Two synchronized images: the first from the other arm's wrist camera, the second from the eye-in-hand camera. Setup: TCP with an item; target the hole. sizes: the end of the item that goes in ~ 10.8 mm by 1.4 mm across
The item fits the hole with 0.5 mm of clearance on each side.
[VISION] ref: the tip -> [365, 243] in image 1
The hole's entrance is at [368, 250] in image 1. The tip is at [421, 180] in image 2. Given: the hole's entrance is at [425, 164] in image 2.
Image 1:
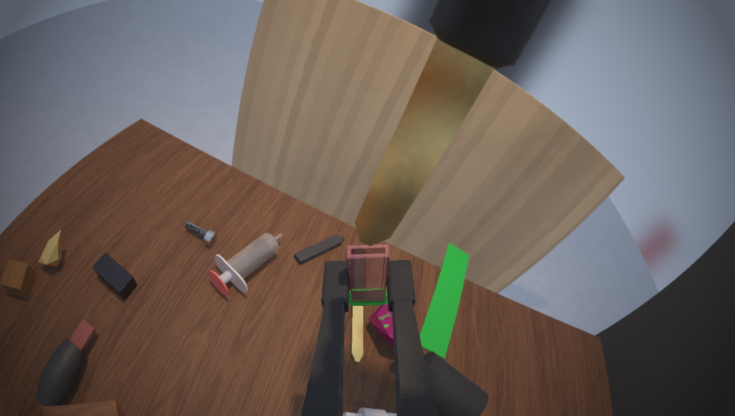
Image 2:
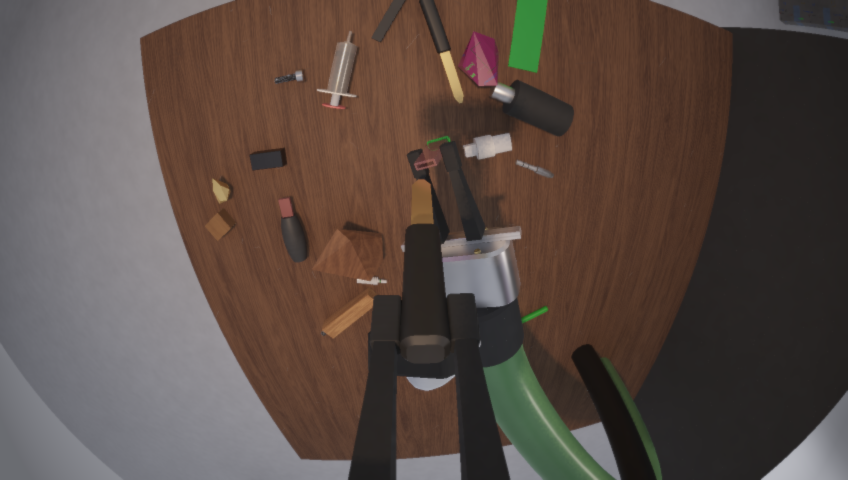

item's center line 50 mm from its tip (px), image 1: [441, 99]
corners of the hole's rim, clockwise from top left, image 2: [416, 165], [432, 161], [434, 164], [417, 168]
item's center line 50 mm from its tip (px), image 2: [422, 221]
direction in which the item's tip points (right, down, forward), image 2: [-0.02, -0.56, 0.83]
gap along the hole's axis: 11.9 mm
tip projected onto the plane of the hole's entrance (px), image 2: [426, 171]
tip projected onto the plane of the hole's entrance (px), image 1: [365, 263]
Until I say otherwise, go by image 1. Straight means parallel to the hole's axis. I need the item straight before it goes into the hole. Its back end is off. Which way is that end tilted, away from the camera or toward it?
Toward the camera.
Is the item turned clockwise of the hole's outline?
Yes.
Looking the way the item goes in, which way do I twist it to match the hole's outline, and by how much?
Counterclockwise, 20°
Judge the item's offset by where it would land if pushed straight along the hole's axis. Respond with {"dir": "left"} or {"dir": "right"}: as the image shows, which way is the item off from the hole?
{"dir": "left"}
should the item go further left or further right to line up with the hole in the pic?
further right
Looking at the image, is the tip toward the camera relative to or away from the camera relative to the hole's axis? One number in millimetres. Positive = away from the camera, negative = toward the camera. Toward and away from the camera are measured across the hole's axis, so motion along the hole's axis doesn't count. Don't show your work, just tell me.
-4.9
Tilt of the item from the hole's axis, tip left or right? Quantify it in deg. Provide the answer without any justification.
left, 17°
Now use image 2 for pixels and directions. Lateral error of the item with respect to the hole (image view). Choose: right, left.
Right
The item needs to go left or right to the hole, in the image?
Left
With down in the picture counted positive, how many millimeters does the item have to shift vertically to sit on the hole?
-4.9 mm
